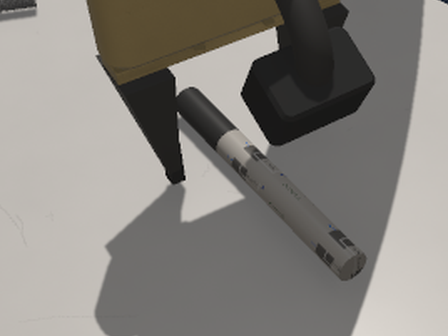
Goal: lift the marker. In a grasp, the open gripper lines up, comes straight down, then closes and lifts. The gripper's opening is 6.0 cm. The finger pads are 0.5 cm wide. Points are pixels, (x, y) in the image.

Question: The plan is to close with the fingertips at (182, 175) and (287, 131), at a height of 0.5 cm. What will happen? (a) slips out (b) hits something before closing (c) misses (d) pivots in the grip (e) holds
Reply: e
